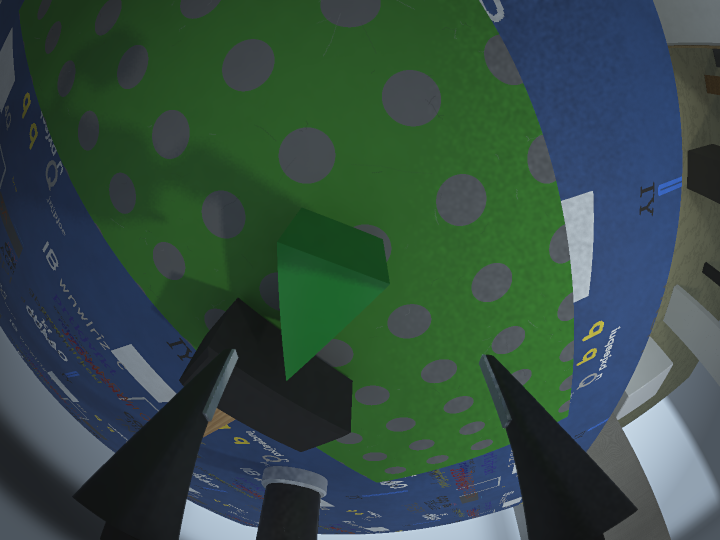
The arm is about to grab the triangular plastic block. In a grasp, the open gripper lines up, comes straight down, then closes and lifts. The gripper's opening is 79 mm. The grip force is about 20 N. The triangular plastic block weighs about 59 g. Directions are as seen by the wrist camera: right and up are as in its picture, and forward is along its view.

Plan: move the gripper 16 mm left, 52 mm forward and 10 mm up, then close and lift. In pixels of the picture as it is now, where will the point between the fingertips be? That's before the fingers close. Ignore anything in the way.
(325, 306)

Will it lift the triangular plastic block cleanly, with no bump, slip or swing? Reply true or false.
true
